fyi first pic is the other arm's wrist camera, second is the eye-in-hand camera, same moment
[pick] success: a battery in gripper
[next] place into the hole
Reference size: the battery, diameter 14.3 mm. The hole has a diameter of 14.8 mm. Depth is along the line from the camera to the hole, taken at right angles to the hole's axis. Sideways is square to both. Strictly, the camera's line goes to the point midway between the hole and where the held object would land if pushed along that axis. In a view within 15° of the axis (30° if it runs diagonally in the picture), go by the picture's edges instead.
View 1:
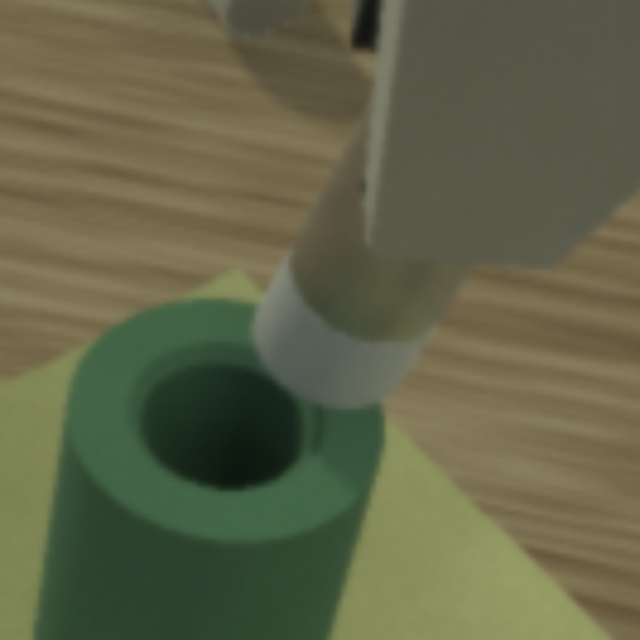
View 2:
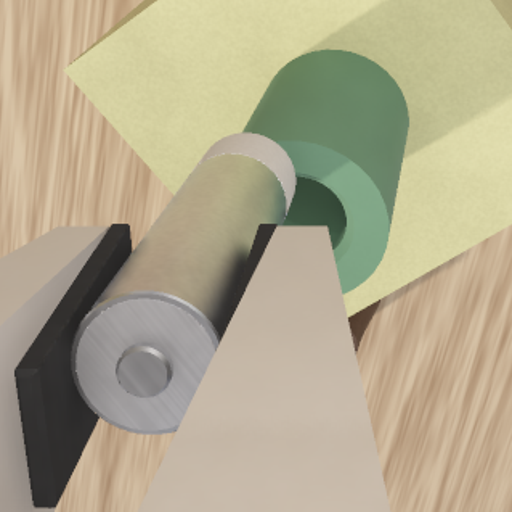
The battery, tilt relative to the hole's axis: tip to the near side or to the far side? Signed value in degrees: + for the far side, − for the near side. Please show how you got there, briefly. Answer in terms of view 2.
Tip at (247, 179)
50 mm back along its center line: (146, 366)
If it were straight, that would be at (112, 446)
The difference has a component of 78.8 px to the near side
At about 8.33 px/mm, that's 78.8 / 8.33 = 9.5 mm
Its back end leans asin(9.5 / 50) = 11° that way, so its tip points to the far side
=> 11
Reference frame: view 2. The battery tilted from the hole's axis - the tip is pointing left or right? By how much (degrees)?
0°
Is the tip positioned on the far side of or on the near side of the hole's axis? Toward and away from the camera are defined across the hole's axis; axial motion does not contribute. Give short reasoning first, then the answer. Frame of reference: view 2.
View 2: tip at (247, 179), hole at (296, 224)
View 1: tip at (329, 345), hole at (225, 416)
Let g be the gap along the axis, d the offset away from view 2's camera, and s the offset to the right in view 2
s ≈ -9.4 mm
In view 2 it looks -3.6 mm out along the axis: 0.56 g + 0.83 d + 0.05 s = -3.6
In view 1 it looks 7.6 mm across the axis (right is positive): -0.98 d - 0.21 s = 7.6
Solving: g = 2.9 mm, d = -5.7 mm
=> Near side
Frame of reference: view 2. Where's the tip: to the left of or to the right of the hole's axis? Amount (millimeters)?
Left, 9.4 mm
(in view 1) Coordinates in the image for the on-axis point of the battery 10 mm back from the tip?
(368, 278)
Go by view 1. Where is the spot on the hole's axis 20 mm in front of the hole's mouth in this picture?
(258, 263)
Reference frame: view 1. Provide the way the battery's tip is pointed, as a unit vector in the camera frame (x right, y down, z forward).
[-0.14, 0.51, 0.85]
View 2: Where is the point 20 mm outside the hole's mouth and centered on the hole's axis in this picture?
(266, 307)
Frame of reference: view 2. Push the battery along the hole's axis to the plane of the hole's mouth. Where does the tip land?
(252, 169)
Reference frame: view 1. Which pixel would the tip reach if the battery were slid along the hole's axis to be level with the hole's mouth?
(323, 366)
